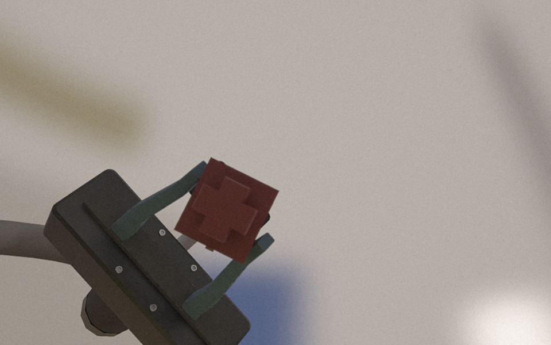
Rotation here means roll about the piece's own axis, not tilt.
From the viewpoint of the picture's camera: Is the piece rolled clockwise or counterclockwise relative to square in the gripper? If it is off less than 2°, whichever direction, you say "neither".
counterclockwise
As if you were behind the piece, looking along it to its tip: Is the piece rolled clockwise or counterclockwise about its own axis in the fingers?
clockwise
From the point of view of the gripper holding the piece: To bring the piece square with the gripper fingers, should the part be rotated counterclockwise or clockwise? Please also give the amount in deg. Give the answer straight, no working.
counterclockwise, 22°
